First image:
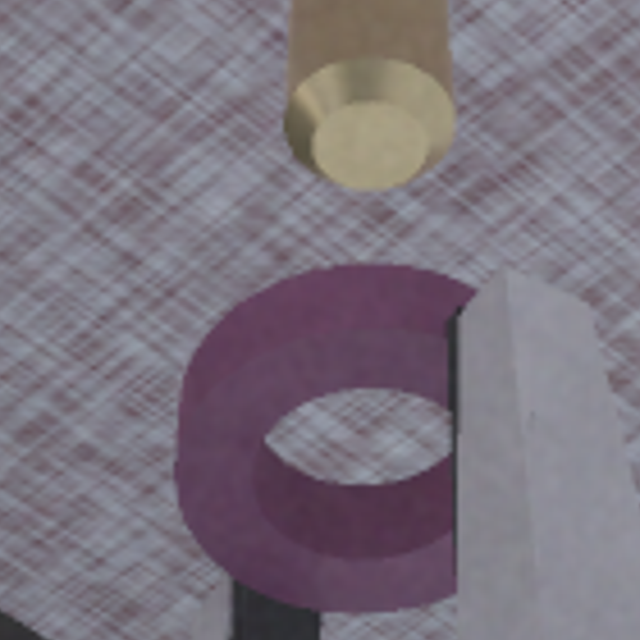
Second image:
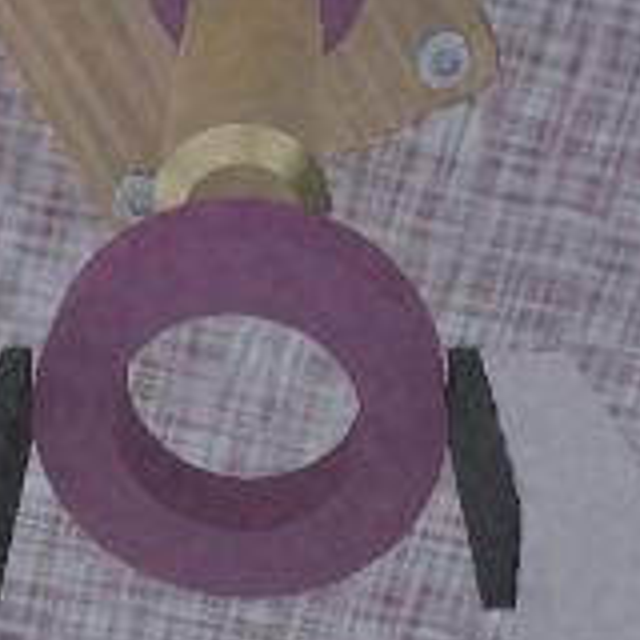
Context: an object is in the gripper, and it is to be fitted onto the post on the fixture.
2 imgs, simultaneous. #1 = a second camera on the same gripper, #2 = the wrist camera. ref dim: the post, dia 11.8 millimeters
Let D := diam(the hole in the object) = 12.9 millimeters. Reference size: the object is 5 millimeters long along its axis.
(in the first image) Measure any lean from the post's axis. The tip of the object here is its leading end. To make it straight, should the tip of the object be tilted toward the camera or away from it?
The tip should be tilted 2.7° toward the camera.

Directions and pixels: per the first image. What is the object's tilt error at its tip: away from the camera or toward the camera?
The tip is off by 2.7° away from the camera.

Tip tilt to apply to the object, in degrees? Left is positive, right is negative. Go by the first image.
-1.7°
